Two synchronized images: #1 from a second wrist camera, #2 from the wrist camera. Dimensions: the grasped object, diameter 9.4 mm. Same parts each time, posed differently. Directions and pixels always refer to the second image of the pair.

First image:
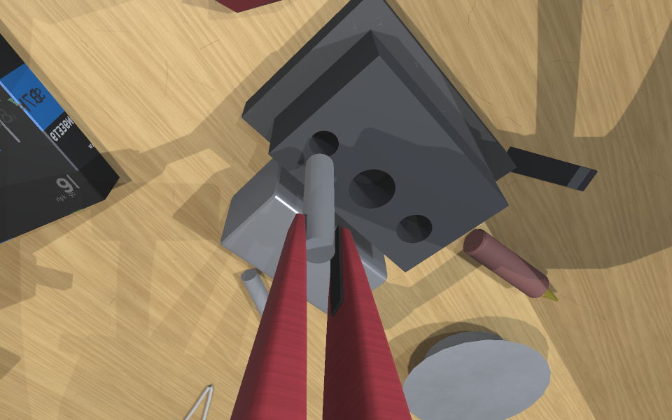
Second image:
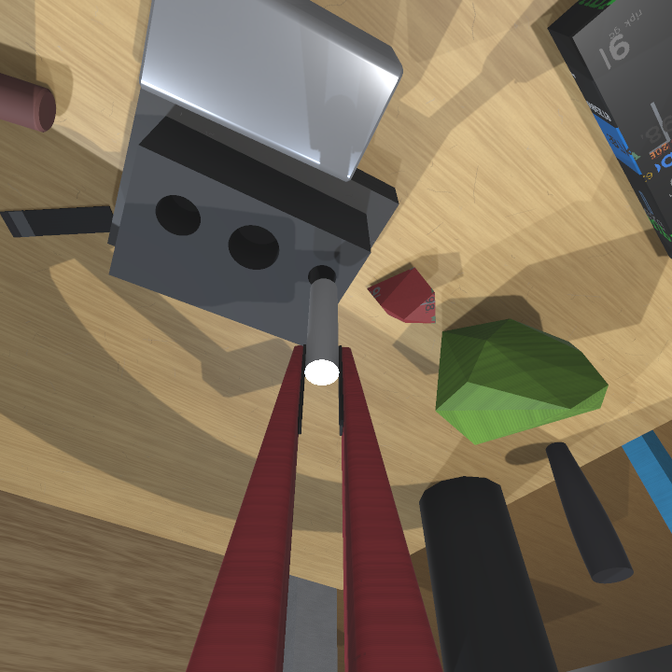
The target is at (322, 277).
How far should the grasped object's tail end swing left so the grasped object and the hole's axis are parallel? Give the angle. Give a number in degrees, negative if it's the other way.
0
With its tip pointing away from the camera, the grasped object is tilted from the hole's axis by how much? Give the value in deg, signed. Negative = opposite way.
+3
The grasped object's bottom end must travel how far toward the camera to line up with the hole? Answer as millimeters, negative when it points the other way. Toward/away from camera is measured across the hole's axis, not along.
-2.4
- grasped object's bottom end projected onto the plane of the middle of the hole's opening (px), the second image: (324, 271)

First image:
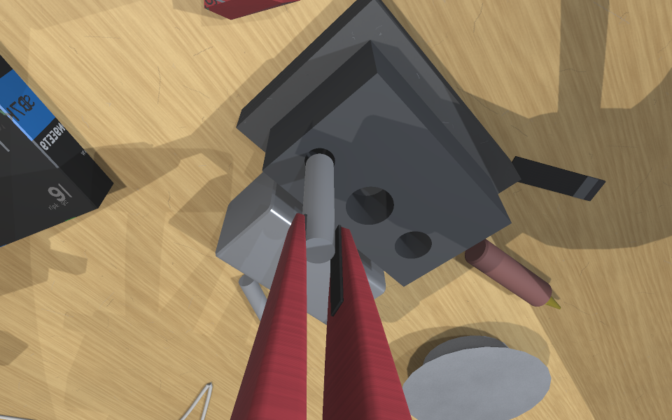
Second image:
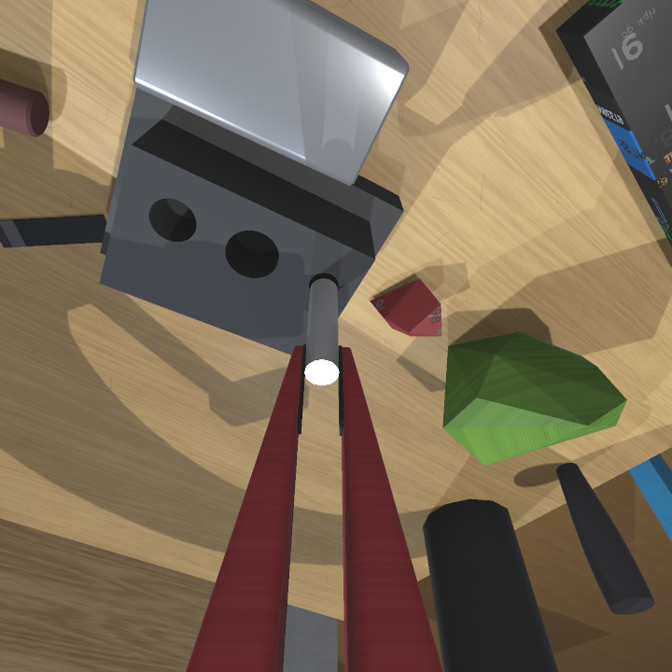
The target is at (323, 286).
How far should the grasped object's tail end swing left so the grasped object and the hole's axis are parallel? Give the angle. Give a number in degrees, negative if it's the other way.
0
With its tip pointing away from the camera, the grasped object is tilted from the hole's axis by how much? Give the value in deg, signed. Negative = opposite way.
0
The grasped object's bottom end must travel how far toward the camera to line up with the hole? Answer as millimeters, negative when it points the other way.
0.0
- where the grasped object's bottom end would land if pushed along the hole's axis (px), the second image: (323, 286)

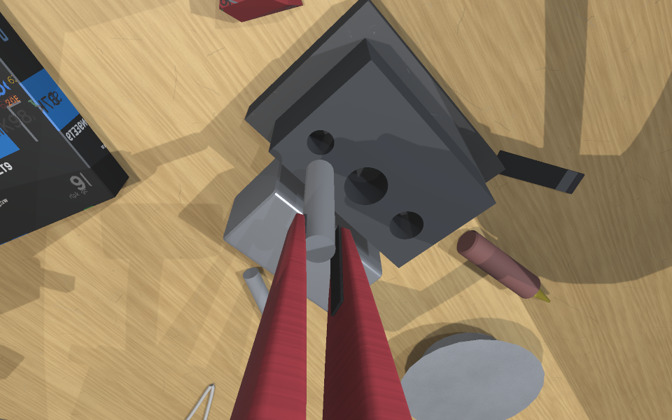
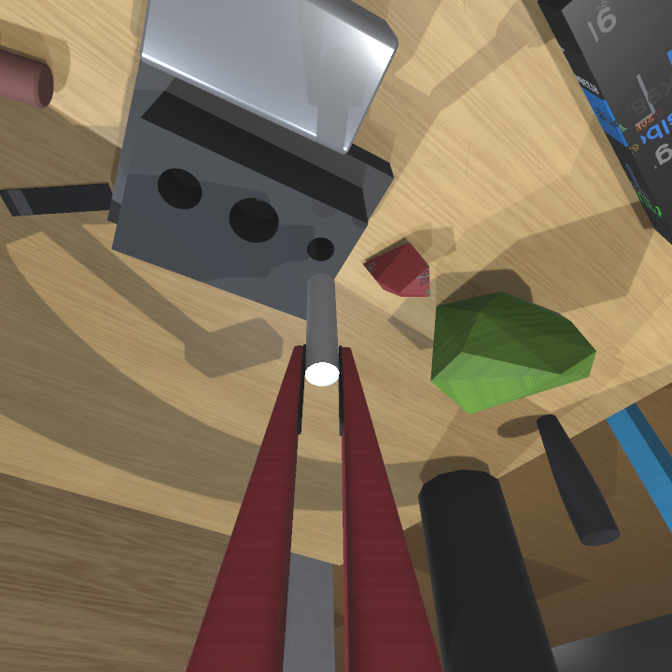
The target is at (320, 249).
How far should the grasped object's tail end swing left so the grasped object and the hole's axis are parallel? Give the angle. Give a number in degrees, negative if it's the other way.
0
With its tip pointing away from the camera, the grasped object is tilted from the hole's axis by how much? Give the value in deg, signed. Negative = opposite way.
0
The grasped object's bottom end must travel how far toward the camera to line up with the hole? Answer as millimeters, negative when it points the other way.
0.0
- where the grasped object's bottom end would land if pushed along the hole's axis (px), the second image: (320, 249)

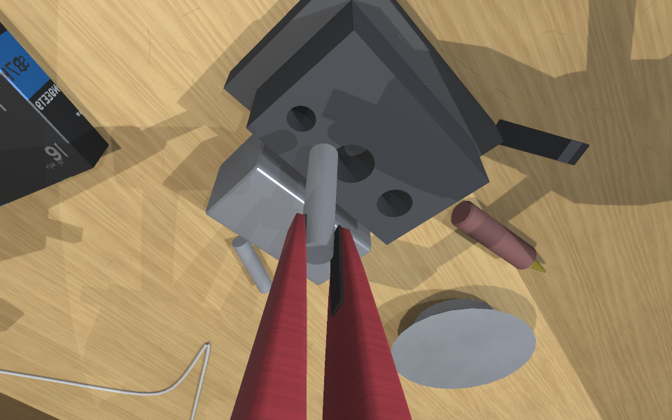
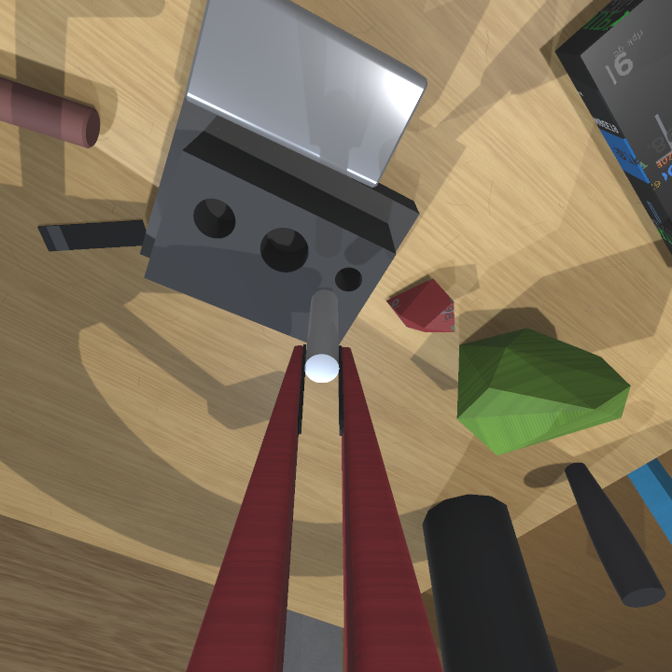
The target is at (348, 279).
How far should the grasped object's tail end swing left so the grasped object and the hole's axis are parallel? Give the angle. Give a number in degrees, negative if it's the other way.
0
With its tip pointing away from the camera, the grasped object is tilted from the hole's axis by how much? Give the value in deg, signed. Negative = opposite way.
+5
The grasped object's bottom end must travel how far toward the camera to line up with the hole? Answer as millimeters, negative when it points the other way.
-0.5
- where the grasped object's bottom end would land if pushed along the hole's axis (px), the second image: (325, 278)

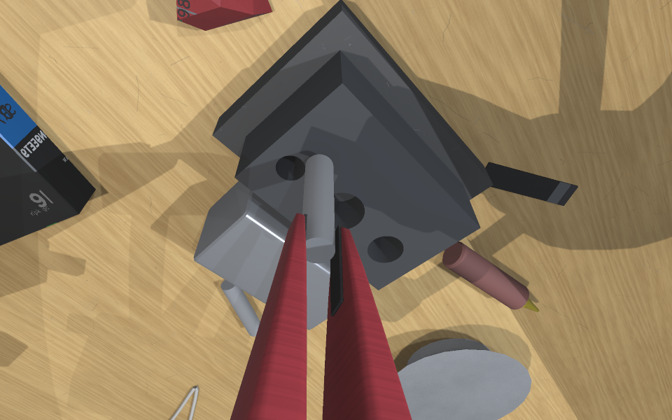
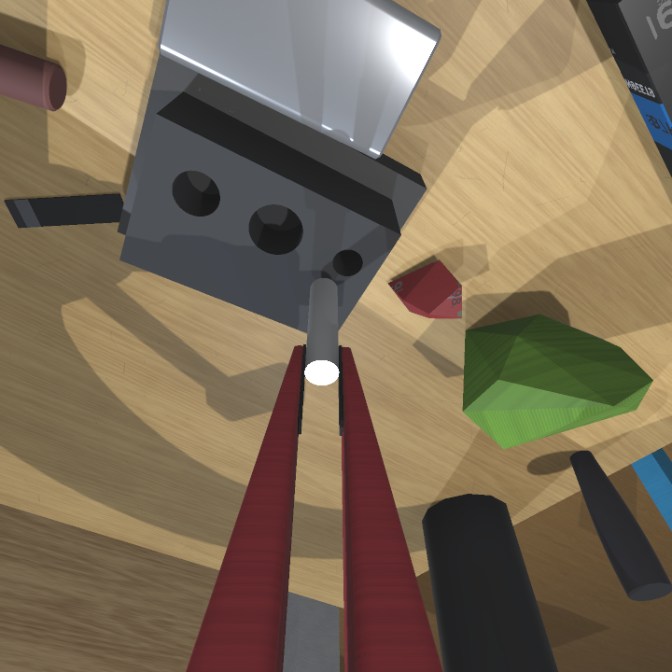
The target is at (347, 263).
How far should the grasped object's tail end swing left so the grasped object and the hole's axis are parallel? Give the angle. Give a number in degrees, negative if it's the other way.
0
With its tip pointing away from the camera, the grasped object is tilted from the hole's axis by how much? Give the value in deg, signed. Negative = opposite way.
0
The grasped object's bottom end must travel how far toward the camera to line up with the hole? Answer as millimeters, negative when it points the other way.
+7.2
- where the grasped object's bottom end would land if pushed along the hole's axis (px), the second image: (324, 281)

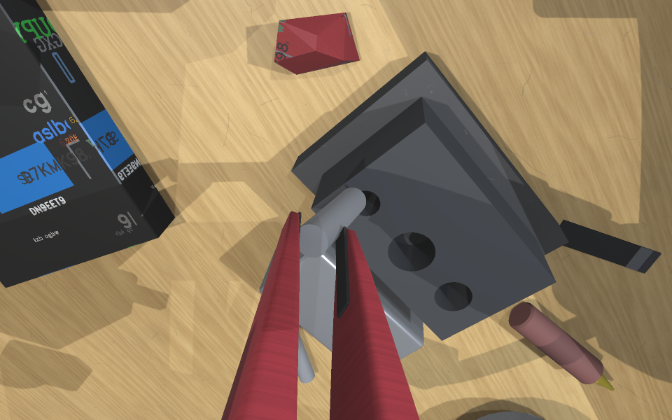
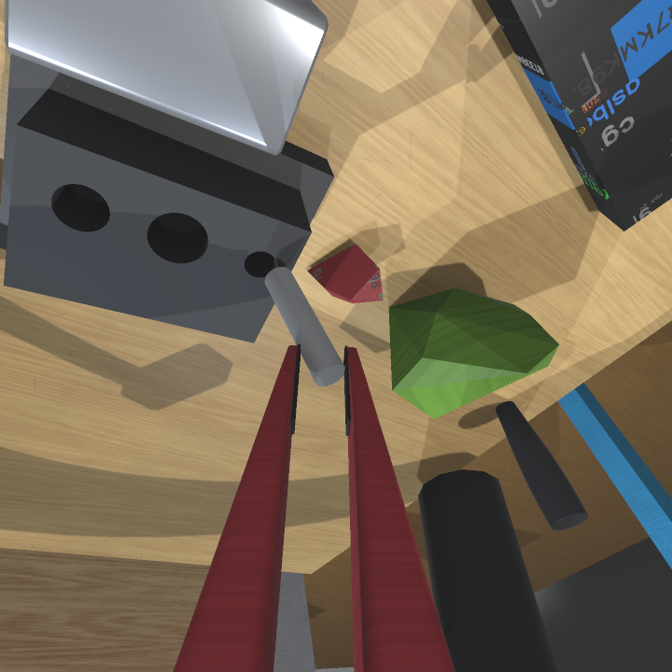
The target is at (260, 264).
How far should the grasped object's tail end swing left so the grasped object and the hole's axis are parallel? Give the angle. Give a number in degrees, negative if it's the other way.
+14
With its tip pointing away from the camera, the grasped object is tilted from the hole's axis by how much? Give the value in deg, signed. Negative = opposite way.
-8
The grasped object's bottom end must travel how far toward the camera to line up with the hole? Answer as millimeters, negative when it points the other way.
+2.3
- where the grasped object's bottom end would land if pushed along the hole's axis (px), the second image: (276, 268)
